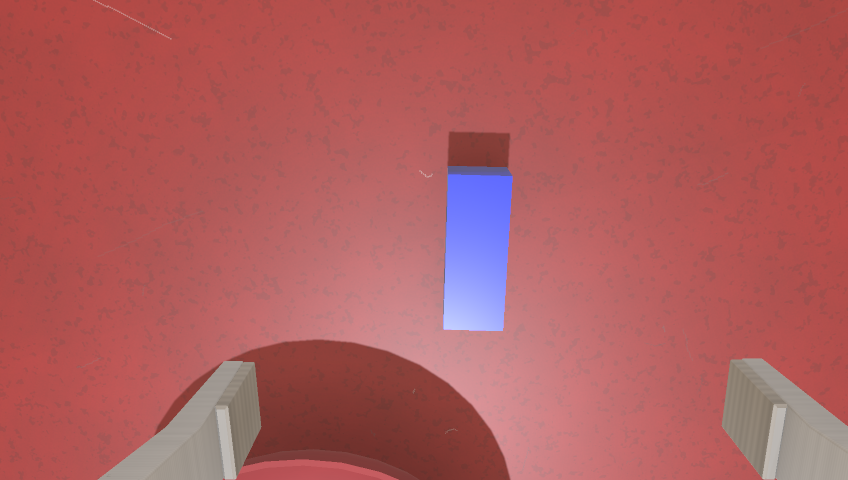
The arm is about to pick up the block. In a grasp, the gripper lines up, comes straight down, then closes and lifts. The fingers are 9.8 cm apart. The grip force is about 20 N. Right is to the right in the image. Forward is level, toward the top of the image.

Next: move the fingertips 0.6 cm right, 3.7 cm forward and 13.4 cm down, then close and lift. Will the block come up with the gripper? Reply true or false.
false

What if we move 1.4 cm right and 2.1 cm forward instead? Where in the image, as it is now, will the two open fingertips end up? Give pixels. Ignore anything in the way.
[321, 304] and [811, 300]

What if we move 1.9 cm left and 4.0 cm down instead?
[232, 318] and [589, 315]
